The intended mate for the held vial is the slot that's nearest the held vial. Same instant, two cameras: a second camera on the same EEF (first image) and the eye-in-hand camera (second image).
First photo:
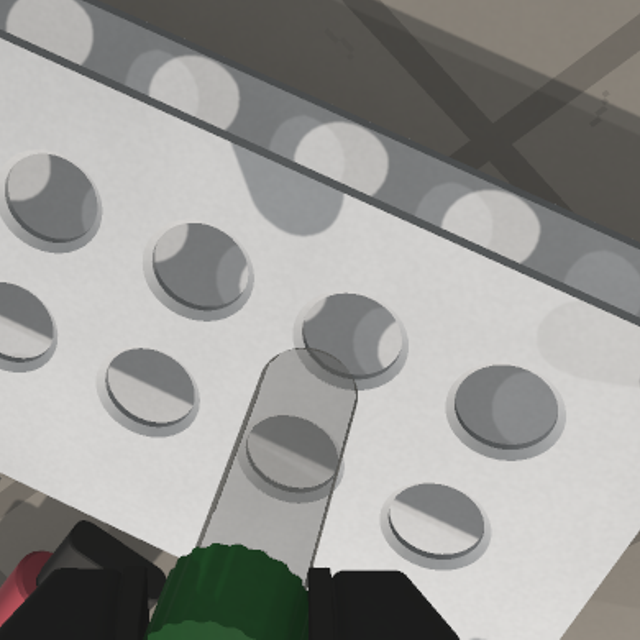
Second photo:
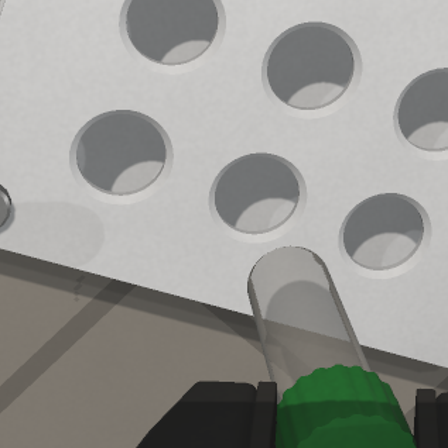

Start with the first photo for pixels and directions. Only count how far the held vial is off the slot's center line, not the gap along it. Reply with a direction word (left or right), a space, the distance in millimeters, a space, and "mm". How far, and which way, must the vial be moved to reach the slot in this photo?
right 2.4 mm
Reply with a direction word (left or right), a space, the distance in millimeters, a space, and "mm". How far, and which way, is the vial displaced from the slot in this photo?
left 2.4 mm
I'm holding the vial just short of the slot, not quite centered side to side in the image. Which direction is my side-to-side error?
Leftward.
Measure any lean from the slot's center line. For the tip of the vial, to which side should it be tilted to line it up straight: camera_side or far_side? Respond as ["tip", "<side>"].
["tip", "far_side"]
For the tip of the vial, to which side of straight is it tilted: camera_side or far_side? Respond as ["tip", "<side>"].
["tip", "camera_side"]
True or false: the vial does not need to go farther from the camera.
False
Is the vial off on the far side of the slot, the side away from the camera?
No
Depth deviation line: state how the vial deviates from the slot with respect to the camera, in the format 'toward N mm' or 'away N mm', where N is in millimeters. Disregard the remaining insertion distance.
toward 3.5 mm
